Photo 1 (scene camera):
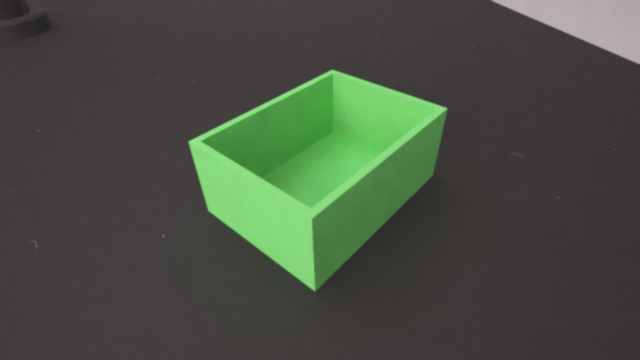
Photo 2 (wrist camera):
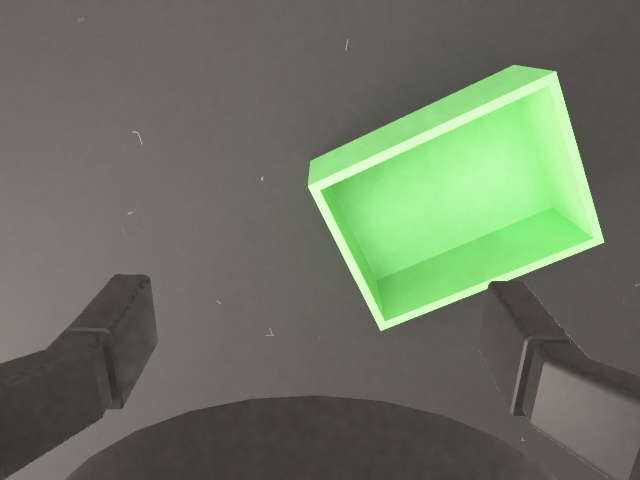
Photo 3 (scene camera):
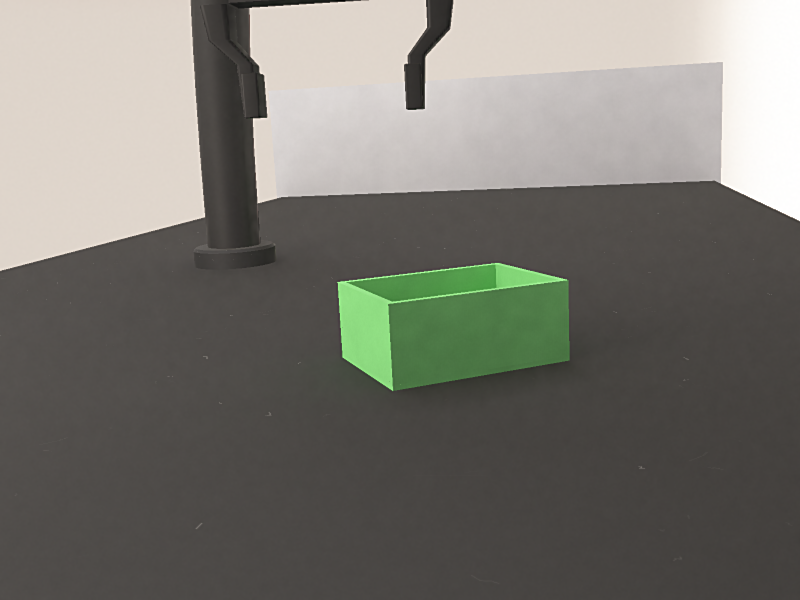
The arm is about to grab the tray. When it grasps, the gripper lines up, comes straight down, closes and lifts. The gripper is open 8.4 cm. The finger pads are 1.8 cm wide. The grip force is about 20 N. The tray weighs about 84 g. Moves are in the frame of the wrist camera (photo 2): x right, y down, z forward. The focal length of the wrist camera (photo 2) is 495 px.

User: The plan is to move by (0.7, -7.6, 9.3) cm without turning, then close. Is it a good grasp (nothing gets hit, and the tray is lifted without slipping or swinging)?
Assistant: No

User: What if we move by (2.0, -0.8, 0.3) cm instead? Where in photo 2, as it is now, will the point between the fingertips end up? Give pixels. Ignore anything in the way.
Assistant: (394, 281)

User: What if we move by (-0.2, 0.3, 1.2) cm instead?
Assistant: (311, 317)

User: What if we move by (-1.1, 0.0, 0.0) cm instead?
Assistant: (275, 313)

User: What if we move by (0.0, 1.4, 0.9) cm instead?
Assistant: (318, 358)

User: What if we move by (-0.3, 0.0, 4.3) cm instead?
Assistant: (311, 294)

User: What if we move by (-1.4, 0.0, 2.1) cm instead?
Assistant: (270, 303)

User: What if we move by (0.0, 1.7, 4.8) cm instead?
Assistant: (319, 342)

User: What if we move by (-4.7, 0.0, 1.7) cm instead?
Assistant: (156, 304)
